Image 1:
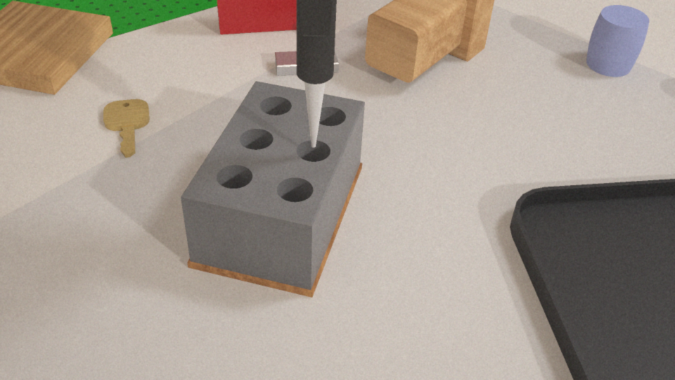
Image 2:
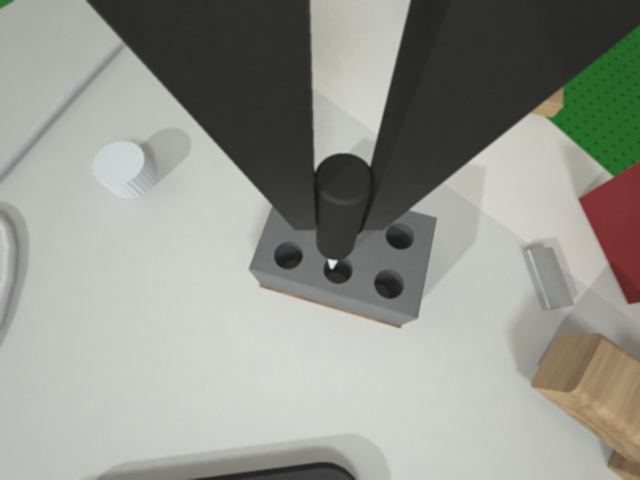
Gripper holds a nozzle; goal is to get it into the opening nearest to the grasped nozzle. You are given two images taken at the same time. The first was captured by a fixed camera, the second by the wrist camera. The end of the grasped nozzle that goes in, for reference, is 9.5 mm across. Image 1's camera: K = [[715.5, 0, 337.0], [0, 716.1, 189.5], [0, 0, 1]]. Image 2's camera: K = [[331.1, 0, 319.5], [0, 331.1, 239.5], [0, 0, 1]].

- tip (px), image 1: (313, 146)
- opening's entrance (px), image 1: (313, 150)
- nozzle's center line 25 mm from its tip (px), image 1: (314, 101)
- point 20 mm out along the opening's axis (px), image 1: (314, 115)
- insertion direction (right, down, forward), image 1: [-0.04, 0.74, 0.67]
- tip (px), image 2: (331, 266)
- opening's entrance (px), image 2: (338, 269)
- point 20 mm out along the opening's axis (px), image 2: (340, 259)
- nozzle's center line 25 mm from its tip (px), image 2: (333, 252)
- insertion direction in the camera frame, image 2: [0.00, 0.33, 0.94]
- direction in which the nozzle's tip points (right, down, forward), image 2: [0.00, 0.33, 0.94]
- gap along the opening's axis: 5.5 mm
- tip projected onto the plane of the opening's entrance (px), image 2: (331, 269)
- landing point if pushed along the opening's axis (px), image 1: (313, 155)
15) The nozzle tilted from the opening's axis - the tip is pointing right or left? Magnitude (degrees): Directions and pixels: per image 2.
0°
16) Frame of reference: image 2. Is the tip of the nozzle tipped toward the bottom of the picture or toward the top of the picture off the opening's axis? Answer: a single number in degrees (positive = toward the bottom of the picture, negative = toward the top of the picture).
0
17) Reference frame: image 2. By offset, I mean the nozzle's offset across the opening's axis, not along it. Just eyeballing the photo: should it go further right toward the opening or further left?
It should go further right.
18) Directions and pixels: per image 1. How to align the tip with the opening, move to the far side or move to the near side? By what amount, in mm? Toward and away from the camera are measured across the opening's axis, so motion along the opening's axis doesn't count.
3.5 mm to the far side
